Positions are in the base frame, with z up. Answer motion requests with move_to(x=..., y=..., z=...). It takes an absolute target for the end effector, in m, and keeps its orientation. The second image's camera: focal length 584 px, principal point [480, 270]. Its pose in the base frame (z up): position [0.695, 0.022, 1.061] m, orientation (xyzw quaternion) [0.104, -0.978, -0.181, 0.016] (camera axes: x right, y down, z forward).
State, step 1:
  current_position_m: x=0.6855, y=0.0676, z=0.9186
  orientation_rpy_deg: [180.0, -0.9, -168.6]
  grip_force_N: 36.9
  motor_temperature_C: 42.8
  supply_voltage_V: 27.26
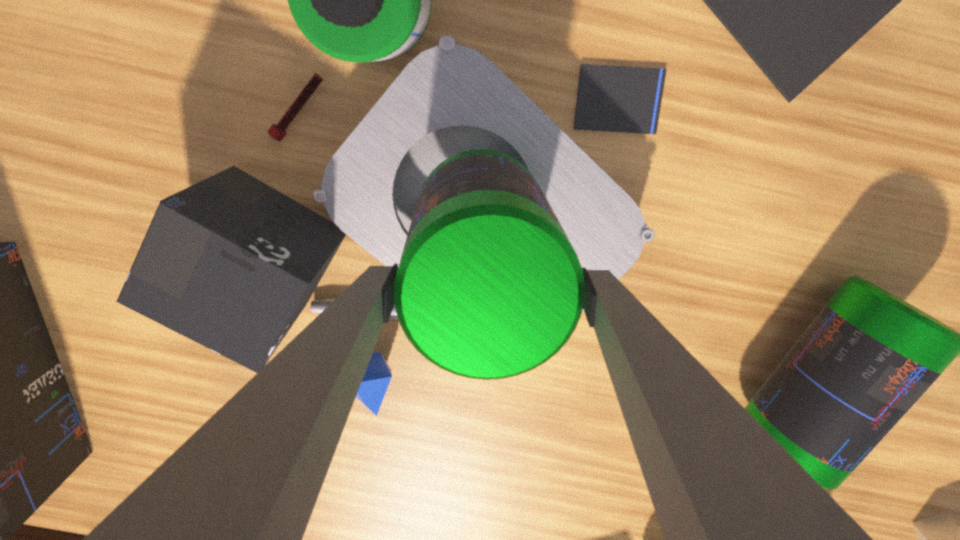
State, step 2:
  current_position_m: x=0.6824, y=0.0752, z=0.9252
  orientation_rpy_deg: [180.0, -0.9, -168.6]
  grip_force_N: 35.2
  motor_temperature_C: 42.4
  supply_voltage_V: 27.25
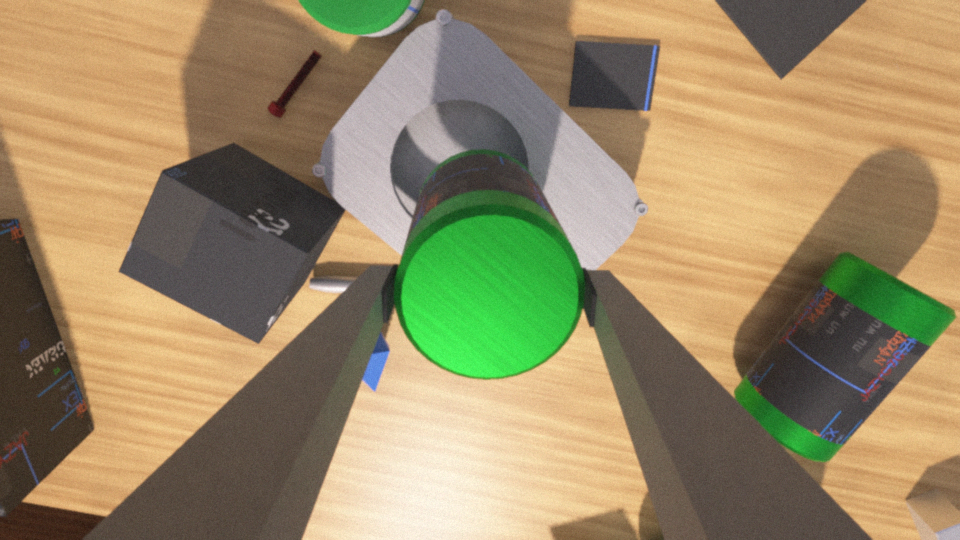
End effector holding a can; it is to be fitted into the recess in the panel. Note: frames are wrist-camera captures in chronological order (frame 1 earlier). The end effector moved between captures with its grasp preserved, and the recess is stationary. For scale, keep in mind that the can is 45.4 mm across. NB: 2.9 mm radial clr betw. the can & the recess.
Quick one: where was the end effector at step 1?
x=0.6855, y=0.0676, z=0.9186
